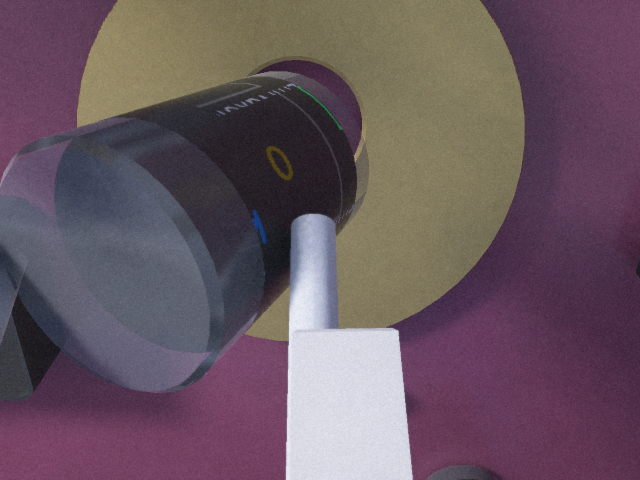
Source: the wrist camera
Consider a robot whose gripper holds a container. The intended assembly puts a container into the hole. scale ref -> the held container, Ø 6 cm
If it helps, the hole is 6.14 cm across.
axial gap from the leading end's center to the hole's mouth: 71.6 mm
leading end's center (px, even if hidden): (288,160)
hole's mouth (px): (297,128)
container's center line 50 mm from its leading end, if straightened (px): (279,226)
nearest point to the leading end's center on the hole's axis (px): (290,187)

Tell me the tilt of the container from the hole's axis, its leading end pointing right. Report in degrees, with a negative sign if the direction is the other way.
24
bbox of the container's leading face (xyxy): [219, 76, 365, 234]
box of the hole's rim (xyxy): [231, 60, 362, 188]
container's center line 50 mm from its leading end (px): (204,212)

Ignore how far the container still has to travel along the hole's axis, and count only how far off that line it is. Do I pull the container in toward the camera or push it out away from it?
Push it out away from the camera, 9.8 mm.

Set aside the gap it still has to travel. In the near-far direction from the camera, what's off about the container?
It's too near the camera.
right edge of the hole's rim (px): (361,137)
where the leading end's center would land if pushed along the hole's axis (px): (295,106)
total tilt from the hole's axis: 24°
